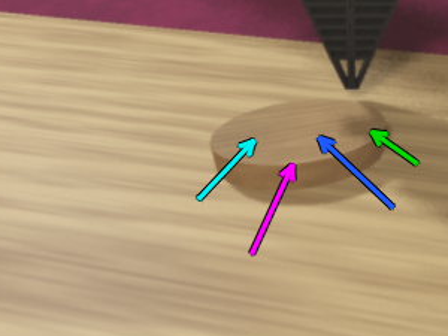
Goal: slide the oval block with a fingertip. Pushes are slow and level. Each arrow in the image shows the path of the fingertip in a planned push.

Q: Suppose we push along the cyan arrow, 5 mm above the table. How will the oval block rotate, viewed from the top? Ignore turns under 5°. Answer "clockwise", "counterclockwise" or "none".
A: clockwise
